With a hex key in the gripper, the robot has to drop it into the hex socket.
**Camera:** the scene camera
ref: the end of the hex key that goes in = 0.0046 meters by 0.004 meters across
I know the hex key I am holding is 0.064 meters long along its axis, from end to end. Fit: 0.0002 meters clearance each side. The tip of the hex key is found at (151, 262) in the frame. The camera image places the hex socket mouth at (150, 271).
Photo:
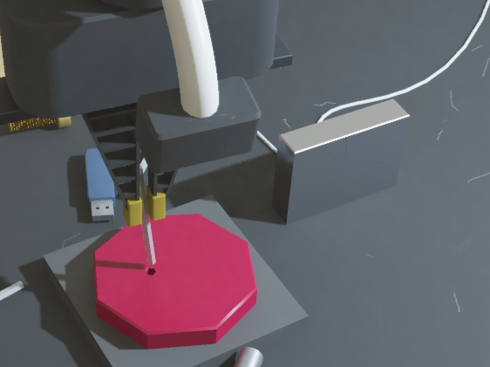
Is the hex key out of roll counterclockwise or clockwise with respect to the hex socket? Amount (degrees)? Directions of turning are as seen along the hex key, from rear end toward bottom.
Hard to tell from this view: somewhere between 21 degrees clockwise and 14 degrees counterclockwise. I'd look again from closer, or from another side.
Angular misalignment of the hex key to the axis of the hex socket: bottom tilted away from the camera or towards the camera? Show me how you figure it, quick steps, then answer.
Bottom at (151, 262)
50 mm back along its center line: (140, 187)
If it were straight, that would be at (151, 190)
The difference has a component of 3.6 px away from the camera
At about 1.45 px/mm, that's 3.6 / 1.45 = 2.5 mm
Its rear end leans asin(2.5 / 50) = 3° that way, so its bottom points towards the camera
So: towards
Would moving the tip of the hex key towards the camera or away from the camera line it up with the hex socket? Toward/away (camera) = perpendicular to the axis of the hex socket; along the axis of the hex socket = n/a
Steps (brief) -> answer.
Bottom at (151, 262), hex socket at (150, 271)
Gap along the axis ≈ 3.7 mm
Pushed straight in, it lands at (151, 267)
Its miss has a component of 3.9 px away from the camera
Scale that way ≈ 1.46 px/mm
Offset = 3.9 / 1.46 = 2.7 mm
So: towards
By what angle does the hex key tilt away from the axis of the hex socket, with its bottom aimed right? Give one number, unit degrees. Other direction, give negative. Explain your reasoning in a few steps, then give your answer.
Bottom at (151, 262)
50 mm back along its center line: (140, 187)
If it were straight, that would be at (151, 190)
The difference has a component of 11.0 px left
At about 2.13 px/mm, that's 11.0 / 2.13 = 5.2 mm
Its rear end leans asin(5.2 / 50) = 6° that way, so its bottom points right
So: 6
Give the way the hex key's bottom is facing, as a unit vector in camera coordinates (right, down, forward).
[0.02, 0.74, 0.67]
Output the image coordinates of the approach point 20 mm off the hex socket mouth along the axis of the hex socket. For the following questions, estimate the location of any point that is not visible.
(150, 244)
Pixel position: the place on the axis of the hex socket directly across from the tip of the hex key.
(150, 266)
